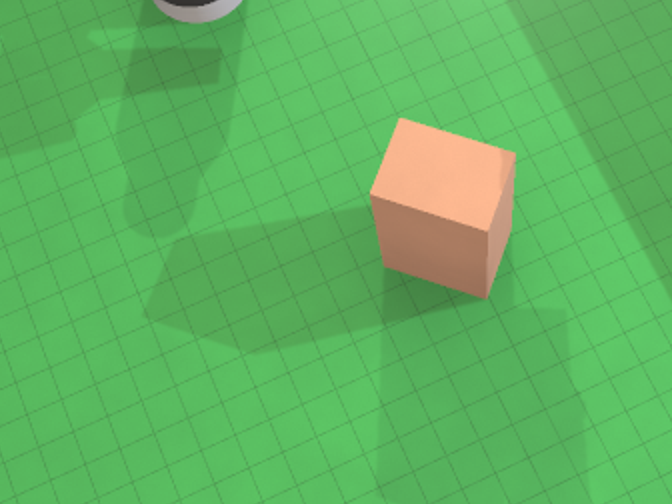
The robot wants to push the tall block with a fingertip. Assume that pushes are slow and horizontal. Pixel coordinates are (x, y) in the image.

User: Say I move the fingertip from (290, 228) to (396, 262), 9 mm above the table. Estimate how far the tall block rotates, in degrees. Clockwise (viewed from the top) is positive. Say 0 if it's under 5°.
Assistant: -17
